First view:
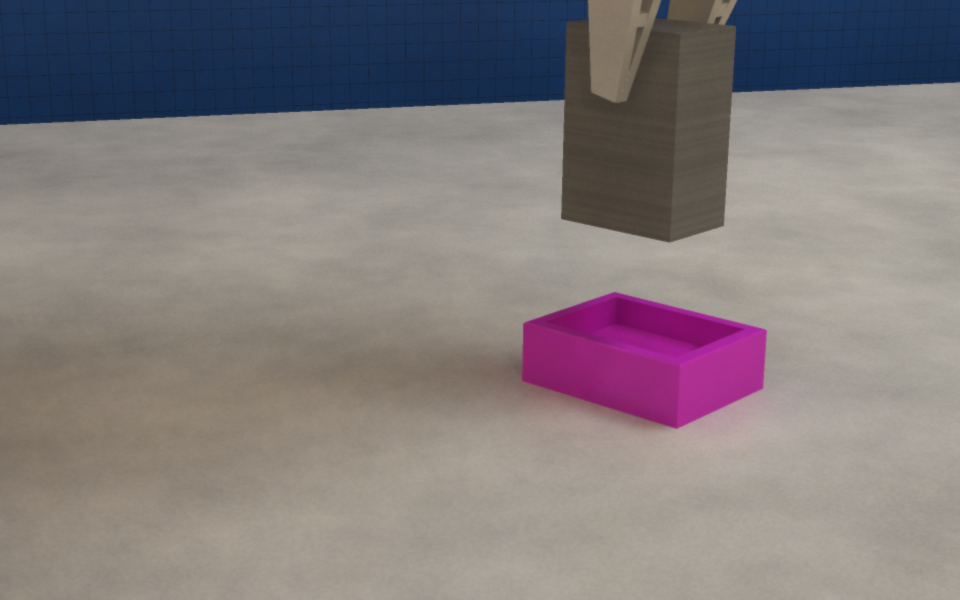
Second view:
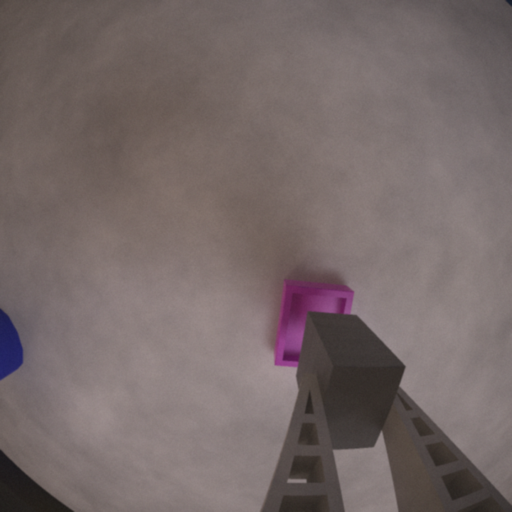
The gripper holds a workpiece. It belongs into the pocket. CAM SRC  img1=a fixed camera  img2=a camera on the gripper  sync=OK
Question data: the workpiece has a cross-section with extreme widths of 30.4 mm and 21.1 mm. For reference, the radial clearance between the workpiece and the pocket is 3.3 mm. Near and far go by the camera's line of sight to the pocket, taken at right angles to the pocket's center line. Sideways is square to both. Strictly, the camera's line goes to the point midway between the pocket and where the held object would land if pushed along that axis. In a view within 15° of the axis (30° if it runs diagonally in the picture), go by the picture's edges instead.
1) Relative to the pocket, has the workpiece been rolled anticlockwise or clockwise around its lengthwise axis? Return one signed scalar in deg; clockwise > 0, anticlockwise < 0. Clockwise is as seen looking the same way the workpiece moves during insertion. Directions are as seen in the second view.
0
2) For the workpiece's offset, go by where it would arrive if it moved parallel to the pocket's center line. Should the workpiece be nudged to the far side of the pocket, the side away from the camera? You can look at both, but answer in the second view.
Yes
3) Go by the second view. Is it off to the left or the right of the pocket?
right
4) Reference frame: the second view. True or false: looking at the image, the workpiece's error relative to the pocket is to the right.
True
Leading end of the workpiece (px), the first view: (641, 222)
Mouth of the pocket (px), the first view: (644, 325)
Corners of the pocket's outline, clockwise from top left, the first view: (545, 321), (616, 297), (745, 329), (675, 357)
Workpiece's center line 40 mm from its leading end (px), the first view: (649, 46)
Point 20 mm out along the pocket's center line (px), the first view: (648, 241)
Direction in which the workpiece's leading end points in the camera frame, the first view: [-0.01, 0.96, 0.29]
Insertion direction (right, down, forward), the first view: [-0.01, 0.96, 0.29]
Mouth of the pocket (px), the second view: (314, 330)
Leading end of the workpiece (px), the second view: (325, 346)
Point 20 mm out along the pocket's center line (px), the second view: (321, 347)
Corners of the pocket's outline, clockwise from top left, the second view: (292, 293), (346, 298), (333, 363), (282, 360)
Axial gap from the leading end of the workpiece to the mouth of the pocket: 23.9 mm
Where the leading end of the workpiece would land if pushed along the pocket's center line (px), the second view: (316, 326)
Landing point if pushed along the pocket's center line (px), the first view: (637, 322)
